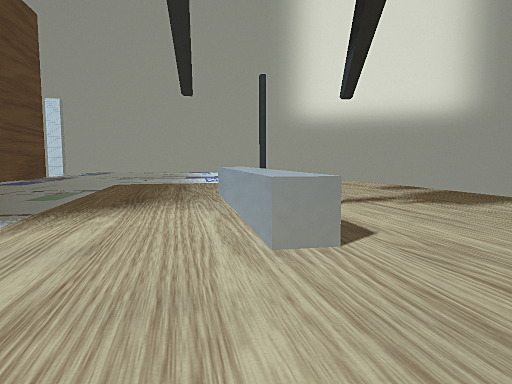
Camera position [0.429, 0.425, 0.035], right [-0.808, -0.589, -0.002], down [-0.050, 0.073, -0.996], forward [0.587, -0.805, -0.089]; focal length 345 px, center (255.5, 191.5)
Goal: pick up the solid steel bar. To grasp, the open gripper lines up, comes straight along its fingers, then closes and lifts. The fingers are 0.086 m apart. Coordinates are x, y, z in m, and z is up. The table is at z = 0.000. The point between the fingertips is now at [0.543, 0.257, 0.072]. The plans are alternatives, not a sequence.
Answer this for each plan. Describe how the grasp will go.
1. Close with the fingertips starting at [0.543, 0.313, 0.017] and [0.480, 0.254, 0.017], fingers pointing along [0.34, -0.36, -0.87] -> It swings in the fingers, since they grip too far from its center of mass.
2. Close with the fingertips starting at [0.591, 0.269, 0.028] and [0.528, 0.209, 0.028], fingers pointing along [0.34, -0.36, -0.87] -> It slips out of the fingers as they lift.
